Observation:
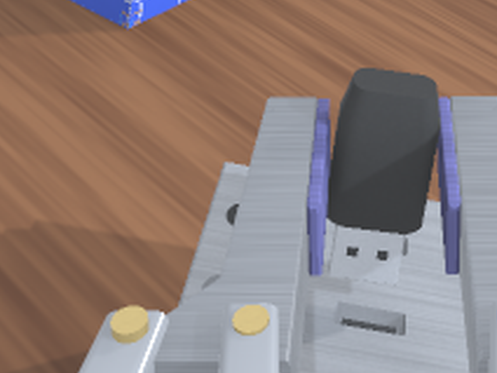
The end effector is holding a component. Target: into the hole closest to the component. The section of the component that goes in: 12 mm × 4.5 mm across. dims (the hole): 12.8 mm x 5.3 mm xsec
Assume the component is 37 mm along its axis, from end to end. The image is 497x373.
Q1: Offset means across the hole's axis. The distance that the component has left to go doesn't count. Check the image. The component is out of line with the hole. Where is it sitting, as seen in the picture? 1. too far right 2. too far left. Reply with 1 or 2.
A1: 2

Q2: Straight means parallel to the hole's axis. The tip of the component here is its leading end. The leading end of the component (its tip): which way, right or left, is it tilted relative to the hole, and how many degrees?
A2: Right, 2°

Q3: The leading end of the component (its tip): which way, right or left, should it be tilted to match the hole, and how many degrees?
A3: Left, 2°

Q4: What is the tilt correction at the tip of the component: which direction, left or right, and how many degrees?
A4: Left, 2°

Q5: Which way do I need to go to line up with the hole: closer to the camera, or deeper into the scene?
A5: Closer to the camera.

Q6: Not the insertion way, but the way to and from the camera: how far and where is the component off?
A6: 3 mm too far from the camera

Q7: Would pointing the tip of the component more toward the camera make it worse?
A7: Yes

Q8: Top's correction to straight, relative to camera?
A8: 2° toward the camera.
